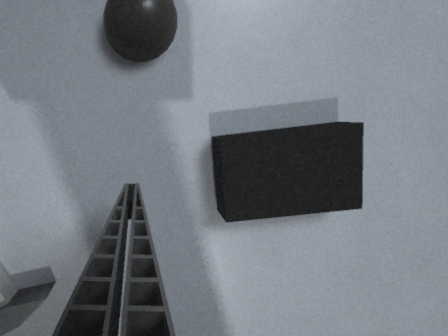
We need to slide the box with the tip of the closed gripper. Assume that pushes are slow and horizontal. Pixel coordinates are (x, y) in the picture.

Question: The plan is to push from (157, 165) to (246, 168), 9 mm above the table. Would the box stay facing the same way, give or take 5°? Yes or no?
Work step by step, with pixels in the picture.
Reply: In the picture, it goes mostly right.
The center of mass is at (283, 170).
The push's line passes through the center of mass.
Pushing right, through the center of mass, slides it with almost no turn.
Answer: Yes
